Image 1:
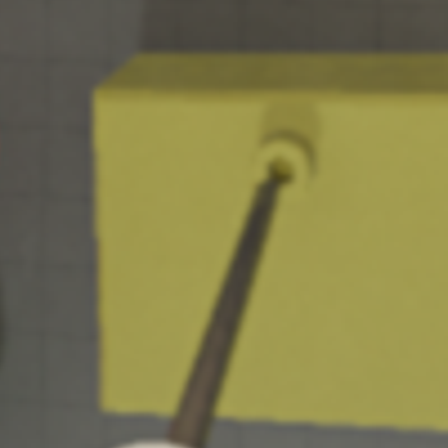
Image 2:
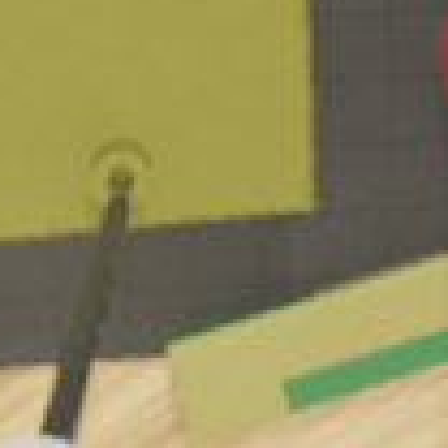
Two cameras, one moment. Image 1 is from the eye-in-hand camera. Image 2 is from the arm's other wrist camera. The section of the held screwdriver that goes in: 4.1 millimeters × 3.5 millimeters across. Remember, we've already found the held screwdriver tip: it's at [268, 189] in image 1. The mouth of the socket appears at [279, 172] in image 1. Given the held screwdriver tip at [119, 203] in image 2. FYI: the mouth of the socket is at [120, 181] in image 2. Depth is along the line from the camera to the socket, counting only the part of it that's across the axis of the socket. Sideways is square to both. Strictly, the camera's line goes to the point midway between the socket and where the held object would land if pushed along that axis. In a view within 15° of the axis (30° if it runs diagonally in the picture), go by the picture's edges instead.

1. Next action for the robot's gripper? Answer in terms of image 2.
Swing the held screwdriver's rear end 5 deg right, pivoting on its tip. Then guide it straight in.
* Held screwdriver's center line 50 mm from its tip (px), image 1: [200, 399]
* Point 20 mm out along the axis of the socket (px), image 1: [246, 230]
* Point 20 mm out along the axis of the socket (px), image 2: [117, 240]
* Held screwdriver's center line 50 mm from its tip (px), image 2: [66, 399]
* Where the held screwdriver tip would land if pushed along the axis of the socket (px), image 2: [120, 183]
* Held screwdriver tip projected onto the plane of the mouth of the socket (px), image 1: [279, 170]
